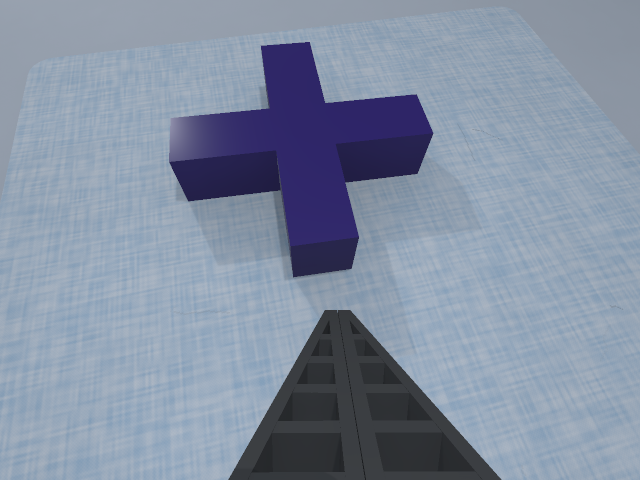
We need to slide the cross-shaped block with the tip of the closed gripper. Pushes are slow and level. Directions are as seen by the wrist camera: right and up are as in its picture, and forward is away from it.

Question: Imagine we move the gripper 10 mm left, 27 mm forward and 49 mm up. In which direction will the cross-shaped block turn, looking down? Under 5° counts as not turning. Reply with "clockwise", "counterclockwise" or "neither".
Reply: neither

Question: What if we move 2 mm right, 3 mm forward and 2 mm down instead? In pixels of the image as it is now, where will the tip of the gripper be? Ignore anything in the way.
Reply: (341, 320)
